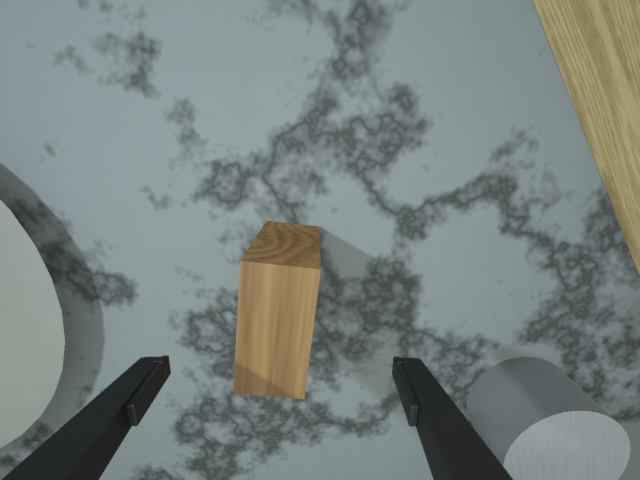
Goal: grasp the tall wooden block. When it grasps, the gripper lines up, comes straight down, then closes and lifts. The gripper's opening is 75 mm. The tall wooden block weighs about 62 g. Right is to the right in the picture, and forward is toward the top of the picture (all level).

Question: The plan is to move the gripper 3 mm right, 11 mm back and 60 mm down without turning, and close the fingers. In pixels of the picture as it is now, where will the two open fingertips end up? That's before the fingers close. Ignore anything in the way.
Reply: (227, 308) and (370, 309)

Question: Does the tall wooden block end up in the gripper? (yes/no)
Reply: yes
